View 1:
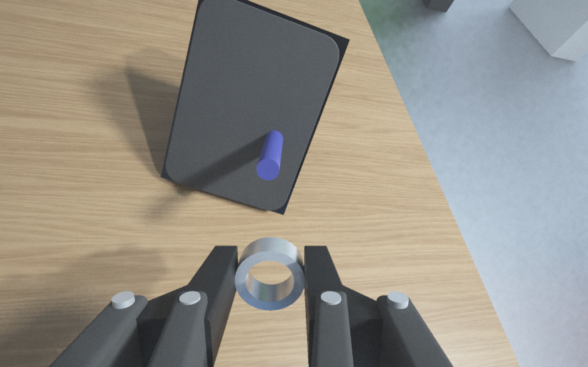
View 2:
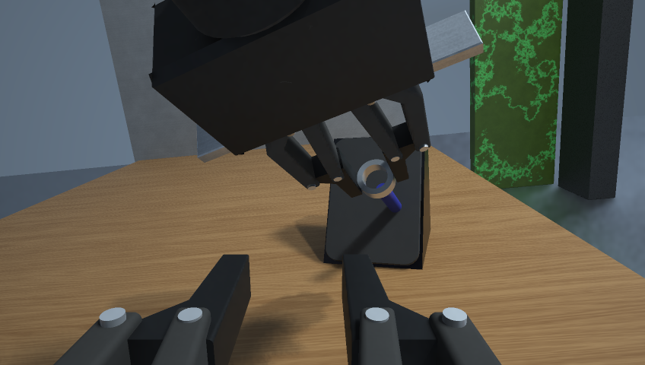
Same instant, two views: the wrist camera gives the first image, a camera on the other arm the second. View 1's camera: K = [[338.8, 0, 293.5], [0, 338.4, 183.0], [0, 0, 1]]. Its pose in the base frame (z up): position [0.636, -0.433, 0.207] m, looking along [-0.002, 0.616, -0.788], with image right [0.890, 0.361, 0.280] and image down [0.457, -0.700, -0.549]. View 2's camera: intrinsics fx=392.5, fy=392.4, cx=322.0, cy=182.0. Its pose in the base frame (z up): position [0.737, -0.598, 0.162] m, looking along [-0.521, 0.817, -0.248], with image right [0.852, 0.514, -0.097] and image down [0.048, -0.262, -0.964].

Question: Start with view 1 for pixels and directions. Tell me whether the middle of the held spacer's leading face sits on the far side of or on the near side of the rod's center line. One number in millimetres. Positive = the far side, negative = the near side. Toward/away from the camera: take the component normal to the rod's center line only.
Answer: 12

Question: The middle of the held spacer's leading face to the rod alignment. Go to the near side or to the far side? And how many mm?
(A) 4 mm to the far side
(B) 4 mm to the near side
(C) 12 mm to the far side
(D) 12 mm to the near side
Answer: D
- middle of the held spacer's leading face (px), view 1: (271, 265)
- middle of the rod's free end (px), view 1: (267, 169)
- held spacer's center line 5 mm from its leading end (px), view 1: (270, 273)
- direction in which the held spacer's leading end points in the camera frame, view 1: [-0.02, -0.33, 0.94]
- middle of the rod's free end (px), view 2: (383, 190)
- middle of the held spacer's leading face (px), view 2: (378, 181)
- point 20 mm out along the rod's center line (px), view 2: (377, 182)
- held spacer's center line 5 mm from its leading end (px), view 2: (376, 178)
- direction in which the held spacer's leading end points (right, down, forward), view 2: [0.33, 0.33, 0.89]
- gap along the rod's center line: 59 mm
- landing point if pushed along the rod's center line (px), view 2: (394, 203)
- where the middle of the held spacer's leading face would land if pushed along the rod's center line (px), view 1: (278, 193)

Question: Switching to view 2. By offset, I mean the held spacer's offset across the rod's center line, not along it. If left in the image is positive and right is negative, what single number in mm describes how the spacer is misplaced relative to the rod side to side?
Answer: -8 mm
